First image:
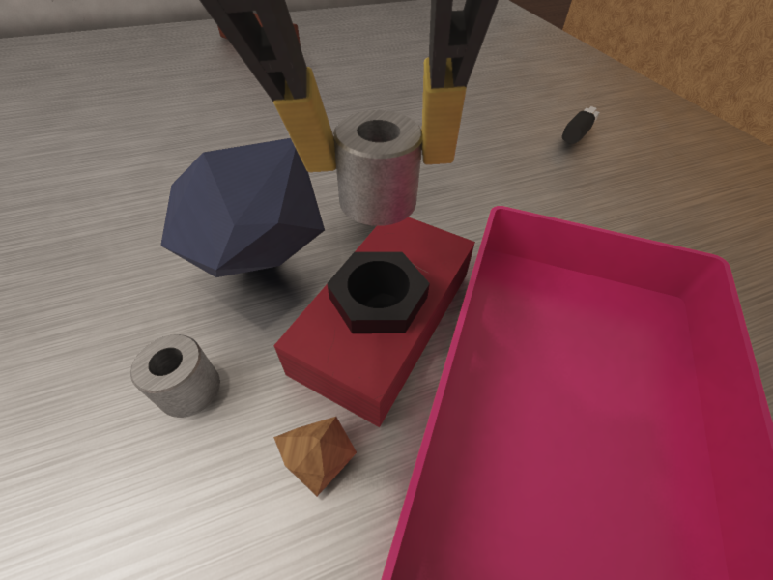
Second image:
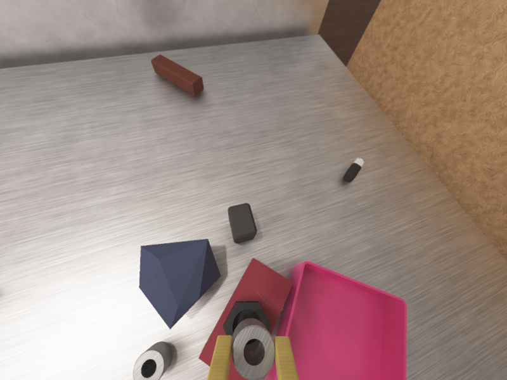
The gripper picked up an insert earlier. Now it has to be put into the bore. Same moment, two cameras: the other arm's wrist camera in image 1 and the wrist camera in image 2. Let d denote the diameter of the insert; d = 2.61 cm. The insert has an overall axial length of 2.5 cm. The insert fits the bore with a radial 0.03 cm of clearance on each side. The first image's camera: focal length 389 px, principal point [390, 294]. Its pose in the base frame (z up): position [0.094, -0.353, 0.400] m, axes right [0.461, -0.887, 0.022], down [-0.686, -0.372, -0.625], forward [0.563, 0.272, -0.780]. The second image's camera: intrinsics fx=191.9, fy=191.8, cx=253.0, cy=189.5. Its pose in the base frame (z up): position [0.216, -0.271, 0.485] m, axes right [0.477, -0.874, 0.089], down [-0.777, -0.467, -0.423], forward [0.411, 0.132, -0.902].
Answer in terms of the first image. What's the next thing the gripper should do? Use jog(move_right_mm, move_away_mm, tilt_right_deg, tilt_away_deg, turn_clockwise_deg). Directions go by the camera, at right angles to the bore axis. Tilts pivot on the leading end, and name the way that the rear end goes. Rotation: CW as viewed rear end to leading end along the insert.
jog(0.1, 0.1, -1, 0, 0)
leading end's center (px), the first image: [378, 200]
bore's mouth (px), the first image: [378, 283]
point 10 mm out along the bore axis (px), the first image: [378, 267]
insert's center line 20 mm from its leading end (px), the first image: [378, 145]
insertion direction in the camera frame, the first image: [-0.02, 0.62, 0.78]
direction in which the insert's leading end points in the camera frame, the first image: [-0.03, 0.62, 0.78]
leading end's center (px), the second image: [250, 340]
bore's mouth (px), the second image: [247, 326]
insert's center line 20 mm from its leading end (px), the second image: [253, 349]
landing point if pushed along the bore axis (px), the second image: [247, 326]
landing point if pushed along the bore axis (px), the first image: [378, 283]
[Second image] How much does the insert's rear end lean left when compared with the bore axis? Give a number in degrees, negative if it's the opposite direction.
-1
